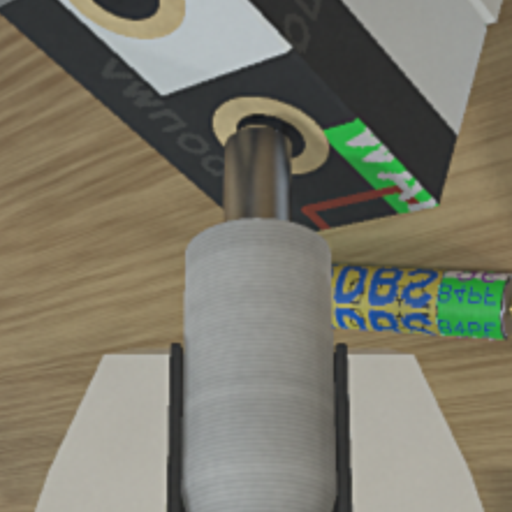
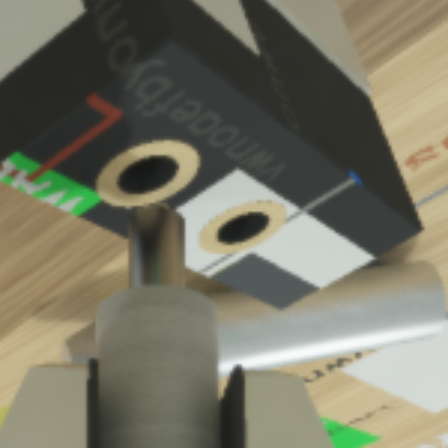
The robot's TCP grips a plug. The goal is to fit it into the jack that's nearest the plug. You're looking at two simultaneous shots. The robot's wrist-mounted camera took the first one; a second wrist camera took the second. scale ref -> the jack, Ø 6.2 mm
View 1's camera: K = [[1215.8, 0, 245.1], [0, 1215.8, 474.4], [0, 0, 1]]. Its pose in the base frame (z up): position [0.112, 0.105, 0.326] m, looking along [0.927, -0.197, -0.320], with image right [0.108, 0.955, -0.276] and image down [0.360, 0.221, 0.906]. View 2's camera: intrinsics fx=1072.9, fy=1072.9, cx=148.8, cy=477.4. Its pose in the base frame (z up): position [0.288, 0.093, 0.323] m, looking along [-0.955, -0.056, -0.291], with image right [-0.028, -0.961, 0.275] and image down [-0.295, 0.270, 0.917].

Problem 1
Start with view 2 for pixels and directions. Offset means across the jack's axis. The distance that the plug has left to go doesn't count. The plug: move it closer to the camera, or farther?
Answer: Closer
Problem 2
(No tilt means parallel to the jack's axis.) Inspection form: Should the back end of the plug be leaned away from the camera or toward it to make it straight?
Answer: The back end should be leaned 4° away from the camera.
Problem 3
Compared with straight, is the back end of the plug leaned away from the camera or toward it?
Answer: Toward the camera
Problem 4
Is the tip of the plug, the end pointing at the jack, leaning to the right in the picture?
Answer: Yes
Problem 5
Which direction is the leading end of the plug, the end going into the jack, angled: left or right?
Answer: right
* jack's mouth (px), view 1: [270, 136]
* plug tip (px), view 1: [257, 138]
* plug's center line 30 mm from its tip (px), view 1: [258, 482]
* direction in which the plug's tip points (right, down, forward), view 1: [0.00, -0.94, 0.33]
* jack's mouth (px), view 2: [147, 174]
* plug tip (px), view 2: [157, 215]
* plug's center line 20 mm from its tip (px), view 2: [157, 402]
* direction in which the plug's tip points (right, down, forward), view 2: [0.00, -0.94, 0.33]
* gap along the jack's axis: 2.6 mm
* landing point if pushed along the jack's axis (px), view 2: [149, 192]
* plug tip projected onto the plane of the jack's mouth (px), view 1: [266, 112]
